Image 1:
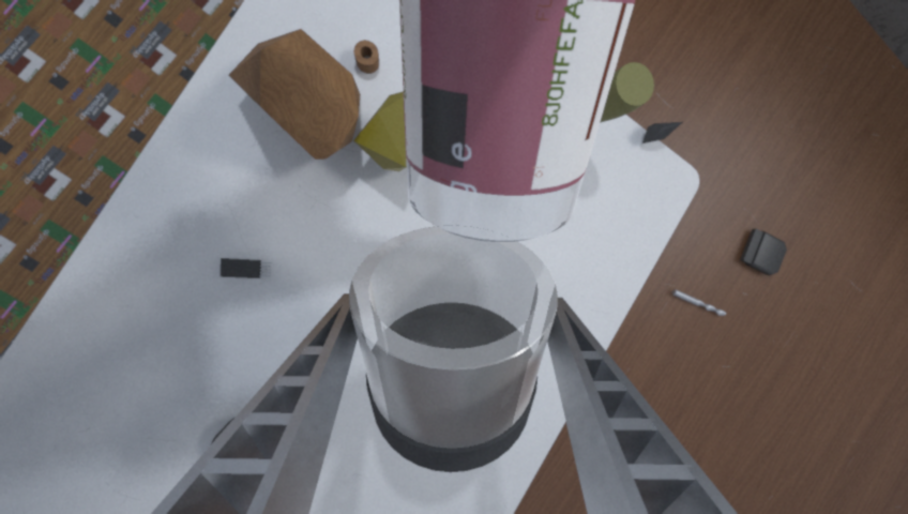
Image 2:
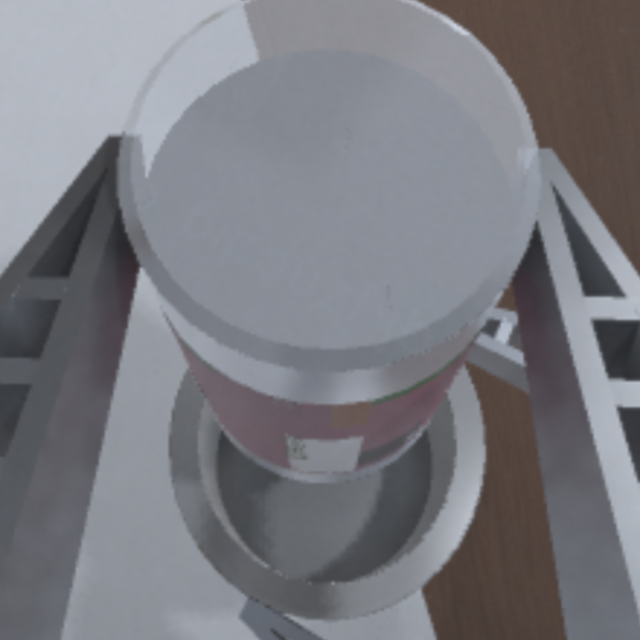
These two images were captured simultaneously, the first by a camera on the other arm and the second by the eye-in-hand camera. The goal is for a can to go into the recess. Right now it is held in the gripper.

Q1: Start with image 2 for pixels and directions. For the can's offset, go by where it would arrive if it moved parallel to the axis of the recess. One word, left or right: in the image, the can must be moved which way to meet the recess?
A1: right
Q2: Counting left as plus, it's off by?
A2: 1.2 mm
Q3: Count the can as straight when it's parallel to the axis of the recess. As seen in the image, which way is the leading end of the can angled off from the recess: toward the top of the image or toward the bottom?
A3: bottom
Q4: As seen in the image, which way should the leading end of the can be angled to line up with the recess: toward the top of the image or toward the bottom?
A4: top
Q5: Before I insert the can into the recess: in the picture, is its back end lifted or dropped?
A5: Lifted
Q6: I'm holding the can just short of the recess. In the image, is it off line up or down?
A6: up
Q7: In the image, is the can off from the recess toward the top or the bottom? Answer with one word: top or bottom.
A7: top
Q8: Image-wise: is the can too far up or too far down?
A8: Too far up
